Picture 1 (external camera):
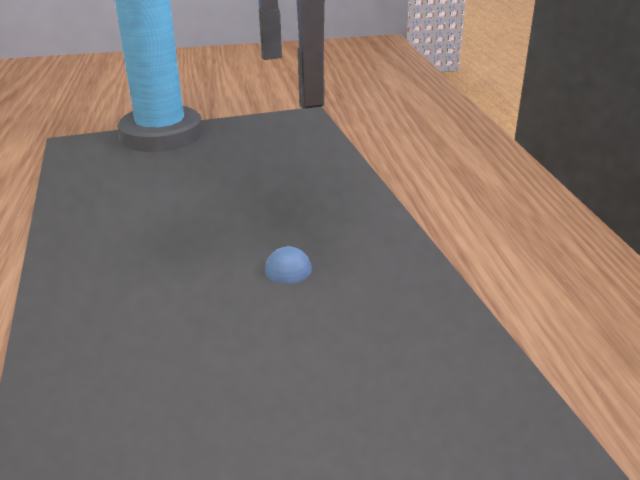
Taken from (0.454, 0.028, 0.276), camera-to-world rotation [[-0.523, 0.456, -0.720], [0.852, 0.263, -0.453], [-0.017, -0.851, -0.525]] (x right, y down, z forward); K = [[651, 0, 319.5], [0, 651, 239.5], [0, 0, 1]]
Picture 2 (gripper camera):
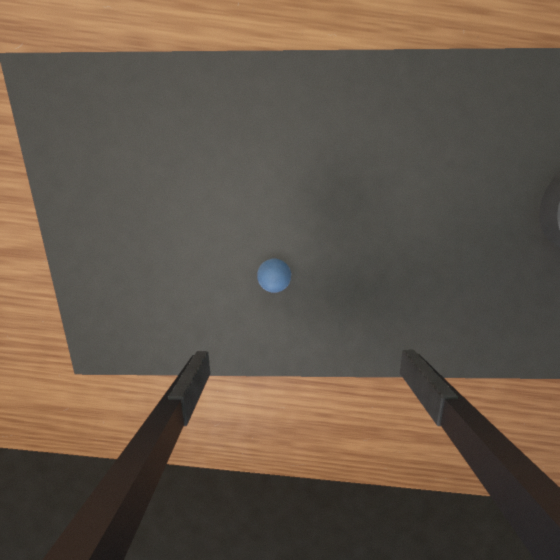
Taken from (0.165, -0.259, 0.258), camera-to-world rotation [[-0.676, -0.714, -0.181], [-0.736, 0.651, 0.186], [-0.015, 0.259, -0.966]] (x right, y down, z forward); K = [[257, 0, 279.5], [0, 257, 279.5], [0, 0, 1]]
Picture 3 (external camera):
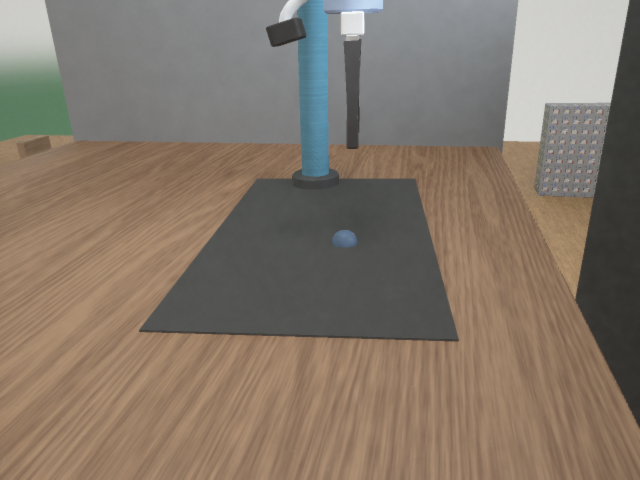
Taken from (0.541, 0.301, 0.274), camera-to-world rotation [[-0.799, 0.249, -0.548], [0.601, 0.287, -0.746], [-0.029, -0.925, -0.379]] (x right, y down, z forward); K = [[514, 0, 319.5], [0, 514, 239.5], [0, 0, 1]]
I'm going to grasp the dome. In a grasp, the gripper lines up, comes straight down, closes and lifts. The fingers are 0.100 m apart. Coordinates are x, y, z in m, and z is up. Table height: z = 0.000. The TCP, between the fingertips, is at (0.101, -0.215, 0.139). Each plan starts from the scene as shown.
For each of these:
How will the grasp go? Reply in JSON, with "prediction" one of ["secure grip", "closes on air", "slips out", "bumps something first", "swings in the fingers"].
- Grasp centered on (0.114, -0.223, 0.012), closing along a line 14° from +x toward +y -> {"prediction": "slips out"}
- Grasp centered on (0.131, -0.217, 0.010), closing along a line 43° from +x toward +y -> {"prediction": "slips out"}
